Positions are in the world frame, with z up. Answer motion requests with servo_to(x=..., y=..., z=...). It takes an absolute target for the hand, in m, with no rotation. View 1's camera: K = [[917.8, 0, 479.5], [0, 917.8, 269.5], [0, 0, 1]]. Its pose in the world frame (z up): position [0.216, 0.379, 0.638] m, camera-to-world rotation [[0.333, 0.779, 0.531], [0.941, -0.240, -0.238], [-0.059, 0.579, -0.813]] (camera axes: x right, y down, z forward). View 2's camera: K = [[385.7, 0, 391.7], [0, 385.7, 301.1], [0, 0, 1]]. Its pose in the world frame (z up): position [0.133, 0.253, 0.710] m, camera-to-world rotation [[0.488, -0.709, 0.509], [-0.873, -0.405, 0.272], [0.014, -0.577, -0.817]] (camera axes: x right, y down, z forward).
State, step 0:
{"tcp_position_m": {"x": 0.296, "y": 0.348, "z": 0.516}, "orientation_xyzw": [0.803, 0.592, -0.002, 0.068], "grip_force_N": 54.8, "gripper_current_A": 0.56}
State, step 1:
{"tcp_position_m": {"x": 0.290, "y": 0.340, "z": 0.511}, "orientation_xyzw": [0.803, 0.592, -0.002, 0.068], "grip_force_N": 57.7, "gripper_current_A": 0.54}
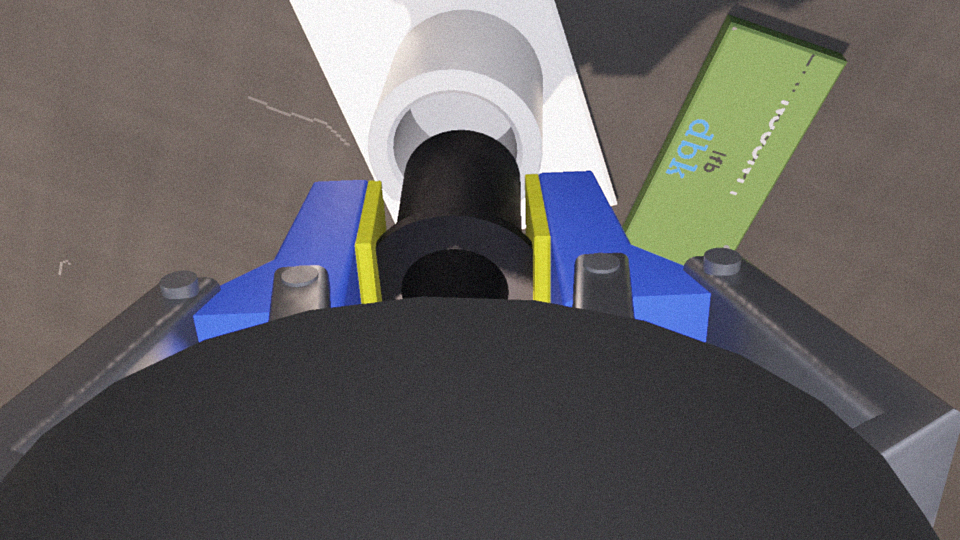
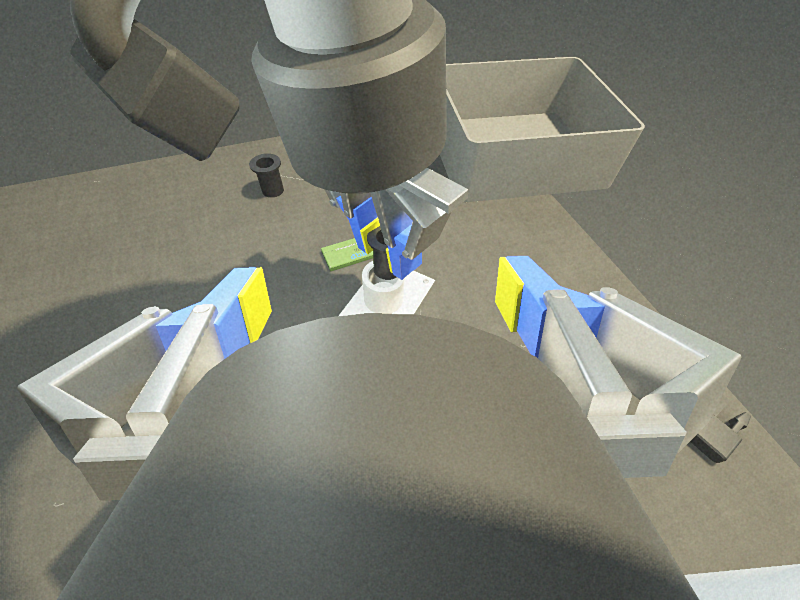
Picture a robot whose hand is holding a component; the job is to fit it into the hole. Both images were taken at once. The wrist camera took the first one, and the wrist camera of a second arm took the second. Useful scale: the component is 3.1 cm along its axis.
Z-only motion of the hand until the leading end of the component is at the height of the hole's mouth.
servo_to(x=0.290, y=0.340, z=0.510)

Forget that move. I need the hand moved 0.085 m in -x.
servo_to(x=0.205, y=0.340, z=0.511)

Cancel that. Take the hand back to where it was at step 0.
servo_to(x=0.296, y=0.348, z=0.516)
